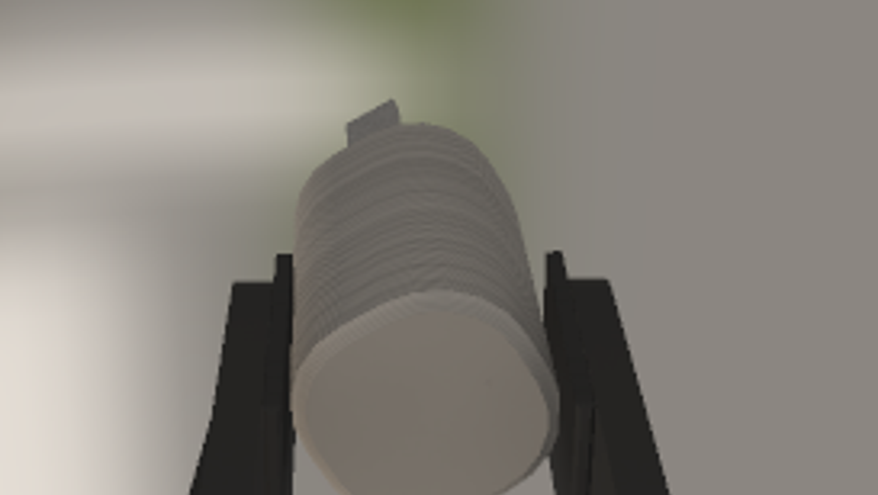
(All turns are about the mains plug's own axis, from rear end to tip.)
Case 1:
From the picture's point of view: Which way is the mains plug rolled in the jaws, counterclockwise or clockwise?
counterclockwise
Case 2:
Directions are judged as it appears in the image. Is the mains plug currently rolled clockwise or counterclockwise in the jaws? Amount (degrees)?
counterclockwise, 30°
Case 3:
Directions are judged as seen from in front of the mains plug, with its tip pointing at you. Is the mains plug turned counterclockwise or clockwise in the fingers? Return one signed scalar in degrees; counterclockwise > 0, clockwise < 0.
-30
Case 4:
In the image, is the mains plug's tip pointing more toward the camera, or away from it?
away
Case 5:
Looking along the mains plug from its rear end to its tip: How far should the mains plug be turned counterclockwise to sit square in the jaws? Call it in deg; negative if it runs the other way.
-30
